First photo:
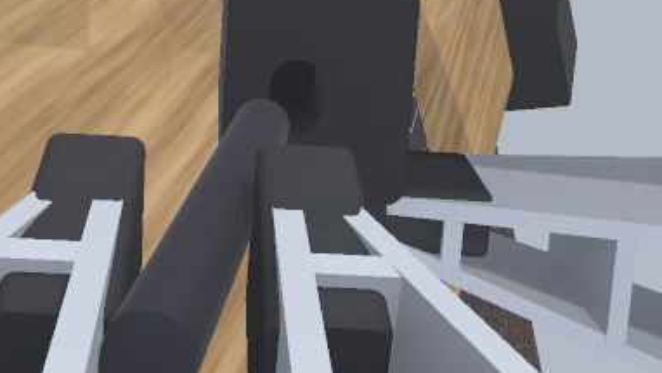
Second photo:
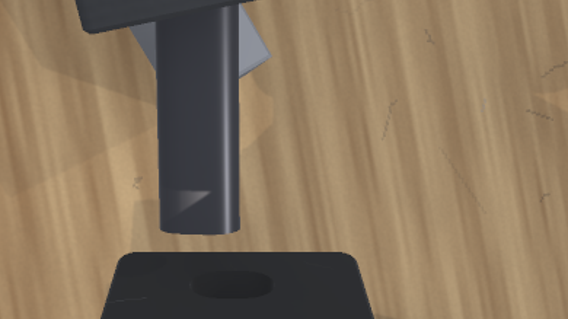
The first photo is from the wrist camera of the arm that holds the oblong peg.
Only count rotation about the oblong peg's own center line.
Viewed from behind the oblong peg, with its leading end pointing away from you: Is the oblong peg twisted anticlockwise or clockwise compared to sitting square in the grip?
clockwise
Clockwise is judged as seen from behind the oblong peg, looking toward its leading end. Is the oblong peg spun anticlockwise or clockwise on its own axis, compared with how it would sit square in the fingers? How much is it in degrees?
clockwise, 9°
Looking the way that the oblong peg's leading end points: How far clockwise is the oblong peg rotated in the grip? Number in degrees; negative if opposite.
9
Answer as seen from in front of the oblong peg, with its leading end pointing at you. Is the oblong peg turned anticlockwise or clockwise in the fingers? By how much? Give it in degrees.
anticlockwise, 9°
